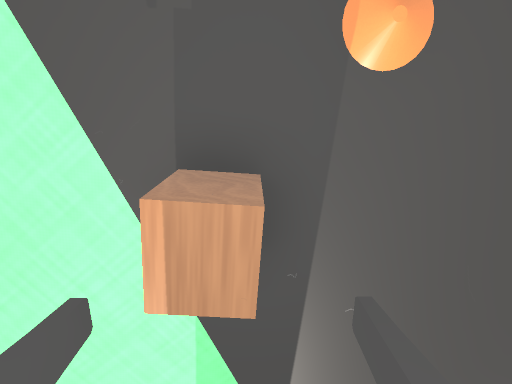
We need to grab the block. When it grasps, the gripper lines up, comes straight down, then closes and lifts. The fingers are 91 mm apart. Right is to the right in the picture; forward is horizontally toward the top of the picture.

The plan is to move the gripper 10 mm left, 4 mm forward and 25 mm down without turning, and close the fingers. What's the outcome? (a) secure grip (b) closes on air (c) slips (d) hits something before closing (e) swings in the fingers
b

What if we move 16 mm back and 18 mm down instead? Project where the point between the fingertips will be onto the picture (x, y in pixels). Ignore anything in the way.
(228, 315)

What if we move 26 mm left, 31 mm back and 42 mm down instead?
(181, 307)
